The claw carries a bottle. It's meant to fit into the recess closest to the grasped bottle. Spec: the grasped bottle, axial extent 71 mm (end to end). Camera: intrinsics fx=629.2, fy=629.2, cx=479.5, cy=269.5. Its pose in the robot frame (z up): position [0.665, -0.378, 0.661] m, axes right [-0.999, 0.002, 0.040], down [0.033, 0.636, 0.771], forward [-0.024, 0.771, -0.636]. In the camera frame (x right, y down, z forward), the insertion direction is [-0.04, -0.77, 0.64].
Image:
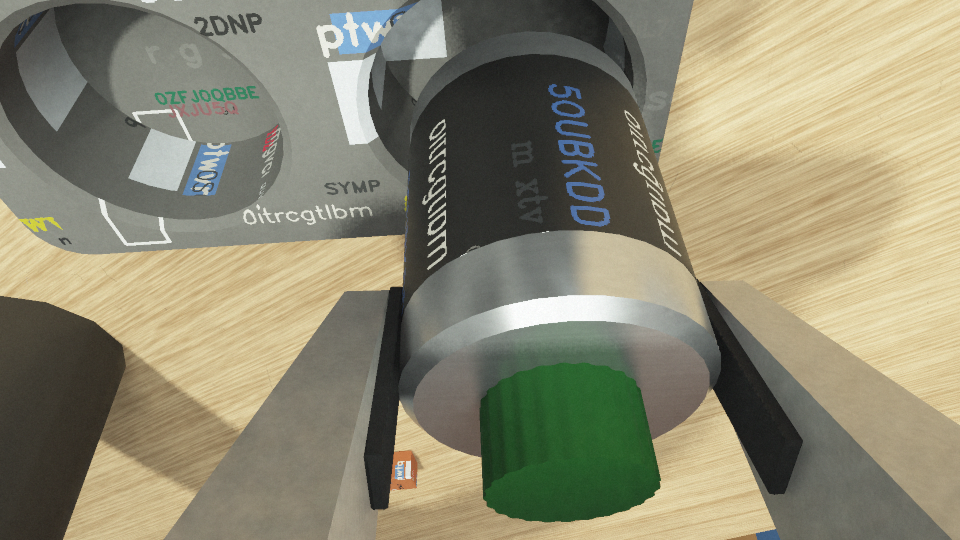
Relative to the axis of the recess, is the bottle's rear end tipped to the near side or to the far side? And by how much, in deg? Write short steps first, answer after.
If it were straight, the bottle would be seen about 38° from end-on
It's seen about 38° from end-on
Its rear end leans 38 - 38 = 0°
=> 0 degrees
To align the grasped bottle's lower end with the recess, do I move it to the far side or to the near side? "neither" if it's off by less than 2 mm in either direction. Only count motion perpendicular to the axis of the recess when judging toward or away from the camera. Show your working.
Leading end at (523, 129), recess at (501, 111)
Gap along the axis ≈ 1.1 mm
Pushed straight in, it lands at (522, 126)
Its miss has a component of 17.8 px to the far side
Scale that way ≈ 4.23 px/mm
Offset = 17.8 / 4.23 = 4.2 mm
=> near side
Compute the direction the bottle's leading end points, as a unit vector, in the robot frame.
[0.00, 0.00, -1.00]
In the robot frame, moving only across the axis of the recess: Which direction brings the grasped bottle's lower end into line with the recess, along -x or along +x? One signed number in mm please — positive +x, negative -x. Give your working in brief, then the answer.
Move right ≈ -3.7 mm, along [-0.99, -0.13, 0.00]
Move to the far side ≈ -4.2 mm, along [-0.13, 0.99, 0.00]
x: -3.7 × -0.99 + -4.2 × -0.13 = 4.2 mm
=> +4.2
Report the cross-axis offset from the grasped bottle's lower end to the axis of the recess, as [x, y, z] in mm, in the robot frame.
[4.2, -3.7, 0.0]
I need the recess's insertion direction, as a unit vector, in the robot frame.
[0.00, 0.00, -1.00]
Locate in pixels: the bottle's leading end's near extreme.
(513, 37)
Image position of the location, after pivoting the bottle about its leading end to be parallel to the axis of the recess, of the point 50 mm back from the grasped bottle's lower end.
(552, 348)
